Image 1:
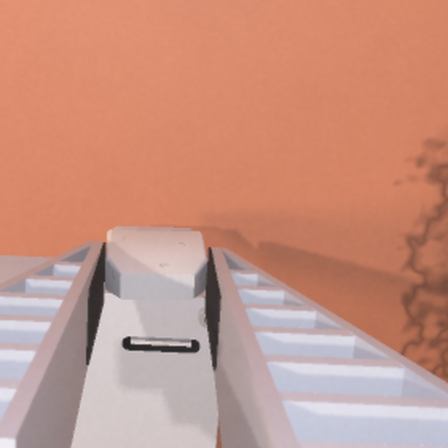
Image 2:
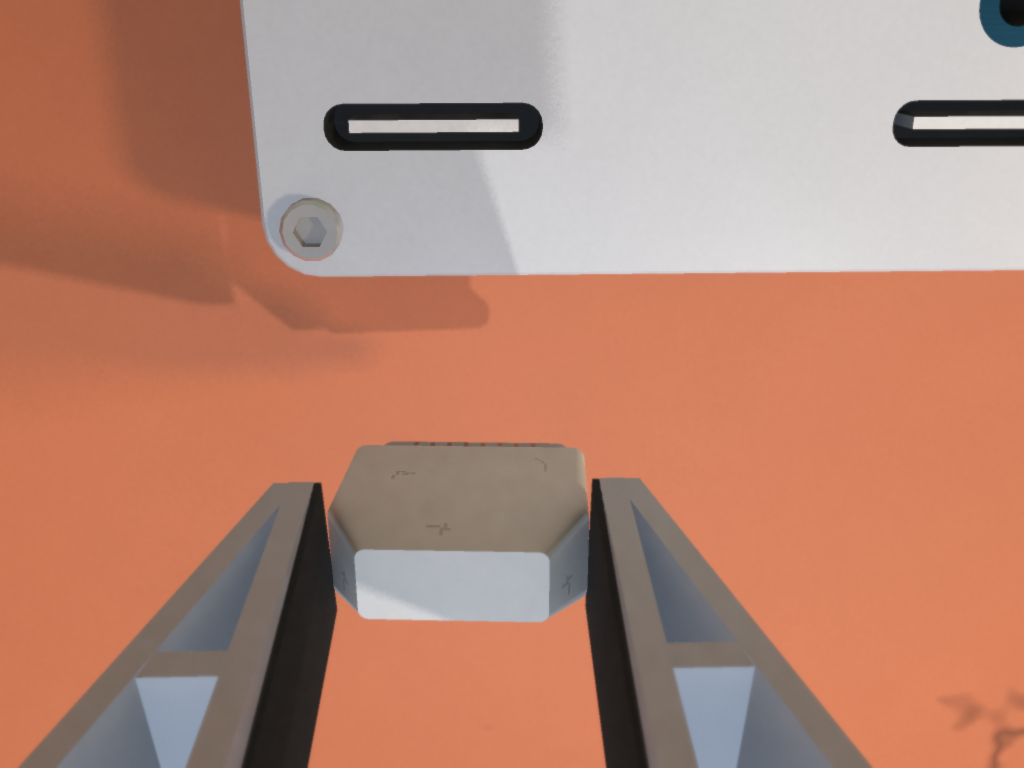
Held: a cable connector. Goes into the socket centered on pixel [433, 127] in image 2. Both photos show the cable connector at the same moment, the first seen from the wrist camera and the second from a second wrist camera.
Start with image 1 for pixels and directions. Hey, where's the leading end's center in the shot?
[153, 233]
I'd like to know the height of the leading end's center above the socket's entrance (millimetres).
3
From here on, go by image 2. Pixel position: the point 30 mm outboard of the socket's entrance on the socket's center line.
[412, 171]
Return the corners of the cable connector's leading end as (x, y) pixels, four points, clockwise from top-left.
[379, 440], [571, 442], [570, 475], [381, 473]
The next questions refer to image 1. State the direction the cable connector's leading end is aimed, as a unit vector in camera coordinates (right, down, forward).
[-0.06, -0.37, 0.93]
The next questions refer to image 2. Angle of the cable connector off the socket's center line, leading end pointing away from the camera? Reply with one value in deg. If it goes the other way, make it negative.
1.0
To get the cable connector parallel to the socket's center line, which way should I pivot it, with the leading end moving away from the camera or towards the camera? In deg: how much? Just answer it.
1.0° towards
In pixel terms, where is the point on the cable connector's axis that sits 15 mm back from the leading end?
[464, 519]
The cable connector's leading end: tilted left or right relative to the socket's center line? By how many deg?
3.7° right
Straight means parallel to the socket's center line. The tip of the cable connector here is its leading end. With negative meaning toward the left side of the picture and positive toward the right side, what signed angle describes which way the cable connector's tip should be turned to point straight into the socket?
-3.7°
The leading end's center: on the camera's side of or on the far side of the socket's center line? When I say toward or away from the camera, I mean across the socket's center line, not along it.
Far side
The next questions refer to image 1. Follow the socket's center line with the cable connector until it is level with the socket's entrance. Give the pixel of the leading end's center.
[153, 228]
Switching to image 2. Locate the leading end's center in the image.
[475, 458]
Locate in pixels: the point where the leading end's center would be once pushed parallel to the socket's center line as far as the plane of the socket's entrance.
[475, 446]
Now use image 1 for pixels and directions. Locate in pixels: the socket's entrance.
[161, 344]
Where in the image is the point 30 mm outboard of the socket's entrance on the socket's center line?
[158, 413]
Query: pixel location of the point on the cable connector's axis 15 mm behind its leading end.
[155, 260]
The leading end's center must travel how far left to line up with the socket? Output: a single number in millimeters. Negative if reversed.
-4
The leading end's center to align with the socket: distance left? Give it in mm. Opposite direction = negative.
-4
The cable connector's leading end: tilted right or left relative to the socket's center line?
Left
